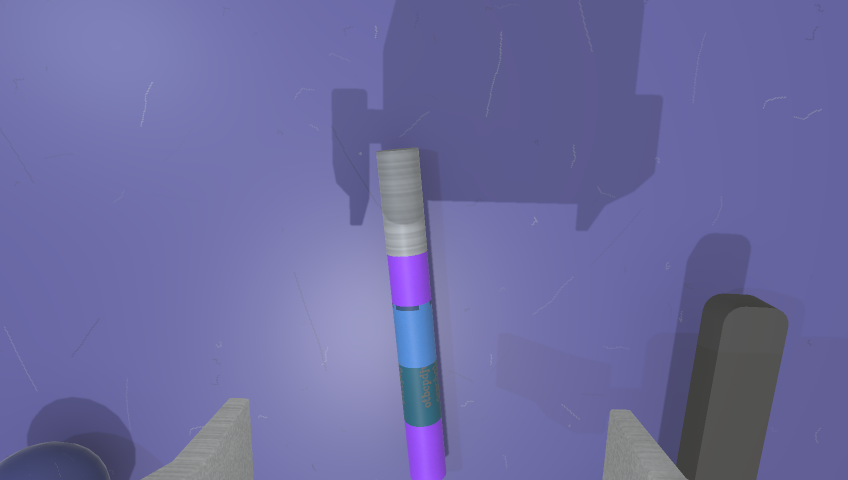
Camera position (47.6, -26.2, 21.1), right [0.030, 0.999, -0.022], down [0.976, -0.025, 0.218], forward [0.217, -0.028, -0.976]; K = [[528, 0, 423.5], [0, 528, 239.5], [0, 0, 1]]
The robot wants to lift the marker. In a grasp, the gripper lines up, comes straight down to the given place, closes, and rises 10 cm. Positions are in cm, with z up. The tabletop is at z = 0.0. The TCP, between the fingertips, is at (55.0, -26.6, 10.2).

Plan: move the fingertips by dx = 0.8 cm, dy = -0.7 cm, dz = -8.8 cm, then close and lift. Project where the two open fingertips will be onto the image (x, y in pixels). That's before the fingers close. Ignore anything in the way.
(310, 330) and (516, 336)

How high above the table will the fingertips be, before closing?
1.5 cm

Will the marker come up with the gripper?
No

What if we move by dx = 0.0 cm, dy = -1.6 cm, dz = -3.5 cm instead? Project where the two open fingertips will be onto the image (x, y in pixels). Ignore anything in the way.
(237, 374) and (513, 382)

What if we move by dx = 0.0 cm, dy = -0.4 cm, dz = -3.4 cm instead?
(278, 374) and (555, 382)

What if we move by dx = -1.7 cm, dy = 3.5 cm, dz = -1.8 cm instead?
(403, 341) and (725, 350)
